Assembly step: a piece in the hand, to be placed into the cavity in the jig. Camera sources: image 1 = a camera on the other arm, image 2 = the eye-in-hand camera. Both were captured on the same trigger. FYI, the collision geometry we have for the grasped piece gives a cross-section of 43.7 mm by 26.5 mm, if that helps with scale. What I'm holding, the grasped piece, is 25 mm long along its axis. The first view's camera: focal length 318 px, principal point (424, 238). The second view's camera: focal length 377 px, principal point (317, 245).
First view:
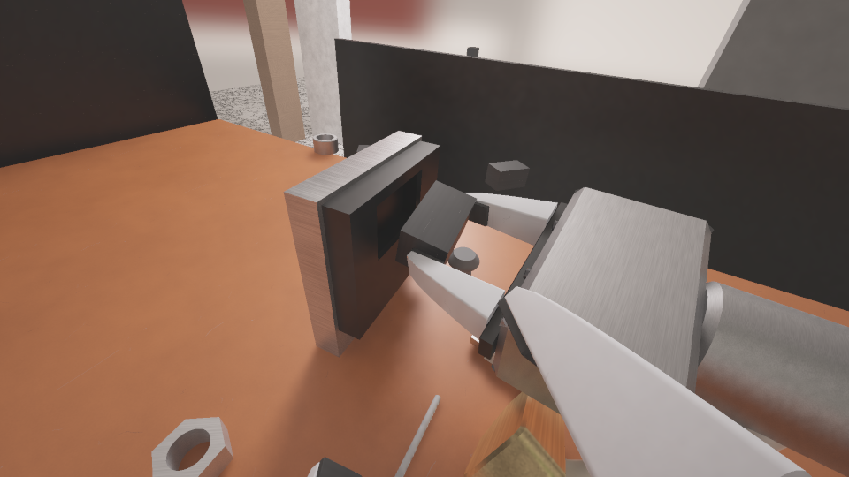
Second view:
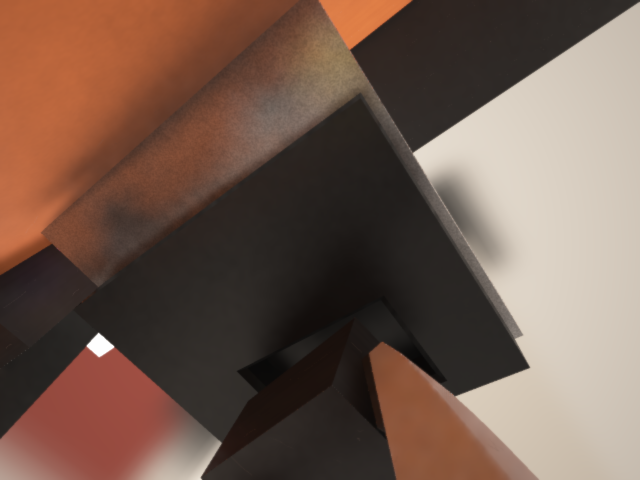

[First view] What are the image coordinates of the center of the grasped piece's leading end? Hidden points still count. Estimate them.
(415, 219)

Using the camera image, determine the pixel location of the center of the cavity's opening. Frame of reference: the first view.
(401, 212)

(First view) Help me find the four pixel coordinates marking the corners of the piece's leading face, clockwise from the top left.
(435, 180), (427, 211), (395, 260), (400, 230)

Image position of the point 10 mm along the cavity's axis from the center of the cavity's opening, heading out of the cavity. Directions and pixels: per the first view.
(417, 217)

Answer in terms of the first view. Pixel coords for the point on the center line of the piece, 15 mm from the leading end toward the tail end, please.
(440, 231)

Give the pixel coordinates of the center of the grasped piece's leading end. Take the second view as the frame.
(331, 397)

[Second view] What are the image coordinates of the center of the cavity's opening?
(338, 375)

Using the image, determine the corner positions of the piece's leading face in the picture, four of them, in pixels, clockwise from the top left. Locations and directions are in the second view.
(248, 400), (355, 316), (430, 393), (312, 463)

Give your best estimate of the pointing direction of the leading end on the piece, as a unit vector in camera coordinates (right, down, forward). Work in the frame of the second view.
[0.26, -0.31, 0.92]

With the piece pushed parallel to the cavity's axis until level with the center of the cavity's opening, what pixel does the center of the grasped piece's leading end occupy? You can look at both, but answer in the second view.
(334, 371)

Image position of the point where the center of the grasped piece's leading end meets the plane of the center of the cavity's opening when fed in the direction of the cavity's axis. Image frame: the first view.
(401, 215)

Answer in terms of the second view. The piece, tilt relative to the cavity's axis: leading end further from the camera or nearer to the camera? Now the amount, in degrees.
7 degrees further

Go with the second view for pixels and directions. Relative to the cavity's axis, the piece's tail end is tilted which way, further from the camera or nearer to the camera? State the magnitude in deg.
7 degrees nearer

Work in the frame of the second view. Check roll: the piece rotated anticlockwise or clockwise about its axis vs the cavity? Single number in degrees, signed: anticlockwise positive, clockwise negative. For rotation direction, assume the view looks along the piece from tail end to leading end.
12

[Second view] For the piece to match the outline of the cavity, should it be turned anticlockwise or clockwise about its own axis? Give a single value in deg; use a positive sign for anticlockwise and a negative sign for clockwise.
-12

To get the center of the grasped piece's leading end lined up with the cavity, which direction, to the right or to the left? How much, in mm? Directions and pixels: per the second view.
1 mm right

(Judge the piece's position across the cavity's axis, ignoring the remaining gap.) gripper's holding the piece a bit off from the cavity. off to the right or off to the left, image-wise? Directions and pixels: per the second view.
to the left

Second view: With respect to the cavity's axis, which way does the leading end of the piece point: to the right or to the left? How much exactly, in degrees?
9 degrees right

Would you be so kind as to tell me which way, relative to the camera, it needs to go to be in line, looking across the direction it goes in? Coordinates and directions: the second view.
Away from the camera

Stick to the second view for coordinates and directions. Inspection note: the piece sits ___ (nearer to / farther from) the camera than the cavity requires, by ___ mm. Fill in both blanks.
Nearer to, 1 mm

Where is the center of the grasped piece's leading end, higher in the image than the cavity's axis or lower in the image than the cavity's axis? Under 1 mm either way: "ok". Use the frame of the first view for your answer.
lower

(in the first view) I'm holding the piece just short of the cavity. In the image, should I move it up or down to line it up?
up

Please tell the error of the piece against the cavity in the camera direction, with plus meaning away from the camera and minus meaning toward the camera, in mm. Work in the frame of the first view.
+1 mm

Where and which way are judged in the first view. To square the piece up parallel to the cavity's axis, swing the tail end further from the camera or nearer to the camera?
nearer

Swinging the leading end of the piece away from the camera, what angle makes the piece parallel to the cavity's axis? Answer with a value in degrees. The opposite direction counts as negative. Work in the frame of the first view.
9
